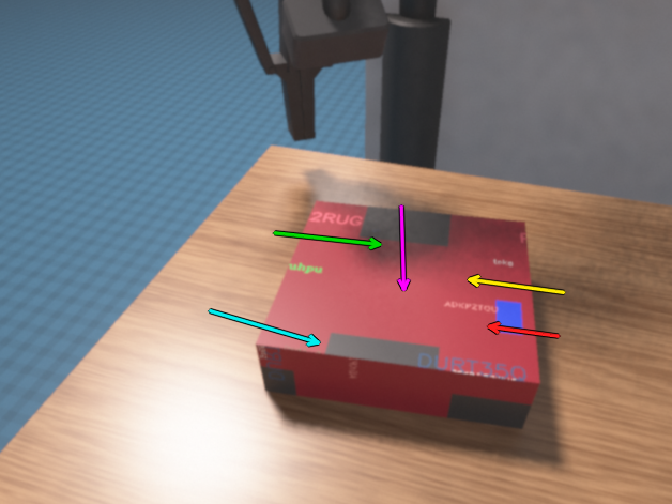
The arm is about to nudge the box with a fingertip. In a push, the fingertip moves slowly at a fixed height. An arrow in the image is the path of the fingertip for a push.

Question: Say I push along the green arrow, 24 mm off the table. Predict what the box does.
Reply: It slides, and turns clockwise by about 20° (seen from above).
